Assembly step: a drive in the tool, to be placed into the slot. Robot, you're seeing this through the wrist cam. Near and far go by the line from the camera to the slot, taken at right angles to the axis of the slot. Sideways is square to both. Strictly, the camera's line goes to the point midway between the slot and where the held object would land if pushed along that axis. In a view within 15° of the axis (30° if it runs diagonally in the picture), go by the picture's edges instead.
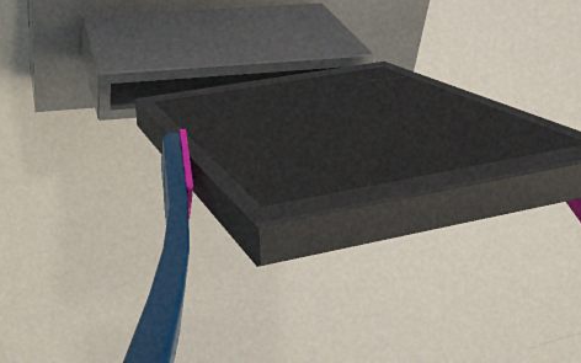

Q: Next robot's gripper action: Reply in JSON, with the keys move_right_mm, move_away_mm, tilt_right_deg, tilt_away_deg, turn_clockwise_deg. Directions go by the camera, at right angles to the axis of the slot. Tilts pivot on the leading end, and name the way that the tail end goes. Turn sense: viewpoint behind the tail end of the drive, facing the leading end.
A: {"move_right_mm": -4.6, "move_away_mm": 0.6, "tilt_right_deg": -12, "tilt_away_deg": 13, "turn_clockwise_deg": 3}

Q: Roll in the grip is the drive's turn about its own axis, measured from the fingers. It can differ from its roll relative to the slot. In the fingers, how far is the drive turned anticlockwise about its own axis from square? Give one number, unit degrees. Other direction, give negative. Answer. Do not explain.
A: 6.2

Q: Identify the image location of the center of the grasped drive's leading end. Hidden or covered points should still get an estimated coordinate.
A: (264, 91)

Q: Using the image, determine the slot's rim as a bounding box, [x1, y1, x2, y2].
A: [110, 65, 363, 110]

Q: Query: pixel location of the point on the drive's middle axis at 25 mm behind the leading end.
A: (316, 122)

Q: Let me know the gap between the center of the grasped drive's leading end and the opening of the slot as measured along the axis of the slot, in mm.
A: 7.3

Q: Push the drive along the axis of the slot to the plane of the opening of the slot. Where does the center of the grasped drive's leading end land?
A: (254, 76)

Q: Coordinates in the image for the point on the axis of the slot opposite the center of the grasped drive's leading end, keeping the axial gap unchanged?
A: (249, 103)
